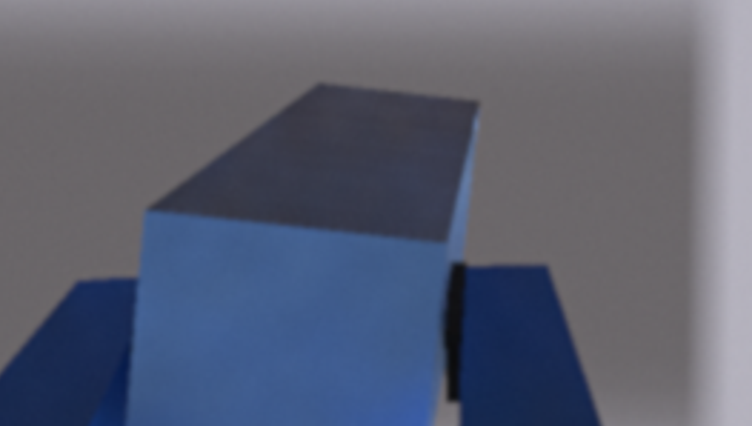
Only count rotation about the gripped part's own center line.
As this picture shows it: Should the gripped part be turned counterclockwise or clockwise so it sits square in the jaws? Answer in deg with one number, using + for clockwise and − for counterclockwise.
-8

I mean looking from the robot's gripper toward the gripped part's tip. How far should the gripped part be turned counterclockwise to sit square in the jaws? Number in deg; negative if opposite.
8

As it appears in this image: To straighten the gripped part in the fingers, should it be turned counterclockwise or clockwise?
counterclockwise

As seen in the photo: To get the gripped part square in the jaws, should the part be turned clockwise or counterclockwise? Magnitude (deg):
counterclockwise, 8 deg
